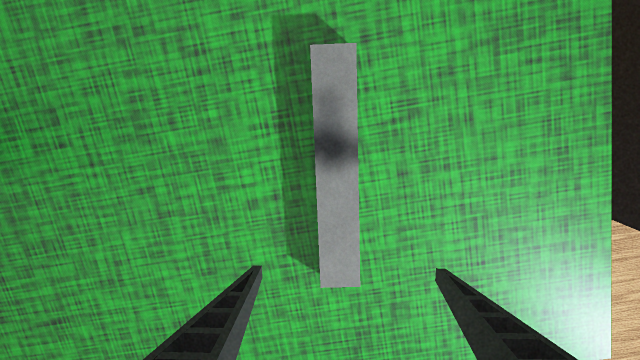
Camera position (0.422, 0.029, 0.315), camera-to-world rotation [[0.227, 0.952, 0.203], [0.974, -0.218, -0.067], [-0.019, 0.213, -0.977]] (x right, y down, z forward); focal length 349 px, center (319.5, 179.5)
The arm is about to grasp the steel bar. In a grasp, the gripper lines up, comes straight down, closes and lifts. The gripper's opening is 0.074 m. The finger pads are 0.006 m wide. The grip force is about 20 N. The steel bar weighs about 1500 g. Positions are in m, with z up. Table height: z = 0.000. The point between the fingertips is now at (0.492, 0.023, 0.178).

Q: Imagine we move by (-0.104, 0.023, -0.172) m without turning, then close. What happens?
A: It swings in the fingers, since they grip too far from its center of mass.

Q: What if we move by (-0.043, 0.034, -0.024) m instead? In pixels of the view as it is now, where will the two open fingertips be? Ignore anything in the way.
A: (317, 148) and (477, 150)

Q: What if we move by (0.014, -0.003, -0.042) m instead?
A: (277, 259) and (411, 261)

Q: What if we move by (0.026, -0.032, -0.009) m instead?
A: (215, 326) and (371, 329)

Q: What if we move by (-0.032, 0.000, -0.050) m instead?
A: (263, 177) and (398, 178)

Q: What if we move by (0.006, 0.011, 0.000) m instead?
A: (291, 279) and (464, 282)

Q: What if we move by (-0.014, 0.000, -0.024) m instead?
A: (263, 222) and (415, 224)

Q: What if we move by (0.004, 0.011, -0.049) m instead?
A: (298, 233) and (429, 235)

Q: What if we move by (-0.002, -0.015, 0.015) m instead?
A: (216, 292) and (407, 295)
